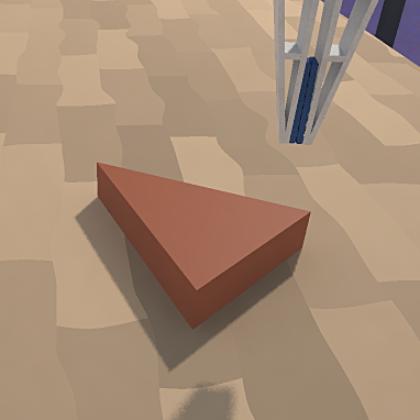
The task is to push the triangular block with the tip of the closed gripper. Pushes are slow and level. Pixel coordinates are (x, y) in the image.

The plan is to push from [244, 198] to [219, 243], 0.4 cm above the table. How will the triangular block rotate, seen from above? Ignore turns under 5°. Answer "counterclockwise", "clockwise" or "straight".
clockwise
